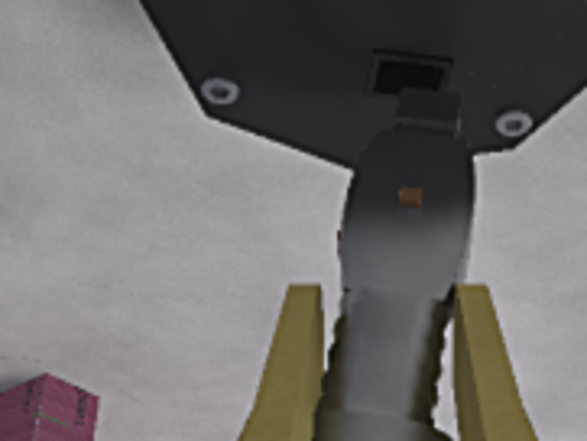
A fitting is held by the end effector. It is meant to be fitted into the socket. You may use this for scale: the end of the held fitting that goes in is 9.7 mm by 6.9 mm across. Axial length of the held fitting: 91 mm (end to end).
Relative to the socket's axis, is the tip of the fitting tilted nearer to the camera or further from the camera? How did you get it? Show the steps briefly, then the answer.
If it were straight, the fitting would be seen about 47° from end-on
It's seen about 39° from end-on
Its back end leans 47 - 39 = 8° nearer to the camera, so its tip points further from the camera
Final answer: Further
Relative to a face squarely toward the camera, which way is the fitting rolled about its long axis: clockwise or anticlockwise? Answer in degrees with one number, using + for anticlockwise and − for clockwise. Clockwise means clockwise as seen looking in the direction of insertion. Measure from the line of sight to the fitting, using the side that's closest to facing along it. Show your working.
Across its tip, its midline runs from (403, 102) to (459, 108)
Square to the camera, that would run from (403, 100) to (458, 110)
So it's rolled about 5° anticlockwise
Final answer: 5
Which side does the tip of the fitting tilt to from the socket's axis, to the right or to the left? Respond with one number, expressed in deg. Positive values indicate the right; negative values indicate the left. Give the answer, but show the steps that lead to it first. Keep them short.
Tip at (431, 105)
50 mm back along its center line: (387, 350)
If it were straight, that would be at (436, 381)
The difference has a component of 48.8 px to the left
At about 7.58 px/mm, that's 48.8 / 7.58 = 6.4 mm
Its back end leans asin(6.4 / 50) = 7° that way, so its tip points to the right
Final answer: 7
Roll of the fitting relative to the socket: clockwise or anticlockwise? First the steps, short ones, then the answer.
Across its tip, its midline runs from (403, 102) to (459, 108)
Matched to the socket, that would run from (403, 99) to (458, 111)
So it's rolled about 9° anticlockwise
Final answer: Anticlockwise
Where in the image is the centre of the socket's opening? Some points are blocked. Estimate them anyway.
(408, 79)
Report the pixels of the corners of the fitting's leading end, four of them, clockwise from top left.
(403, 87), (460, 92), (457, 123), (402, 117)
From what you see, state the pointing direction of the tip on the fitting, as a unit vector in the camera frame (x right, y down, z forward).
[0.14, -0.79, 0.60]
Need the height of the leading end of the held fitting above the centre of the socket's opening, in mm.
4.3
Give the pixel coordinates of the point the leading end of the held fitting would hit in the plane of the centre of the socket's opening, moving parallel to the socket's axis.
(430, 86)
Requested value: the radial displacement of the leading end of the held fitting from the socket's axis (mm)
4.0
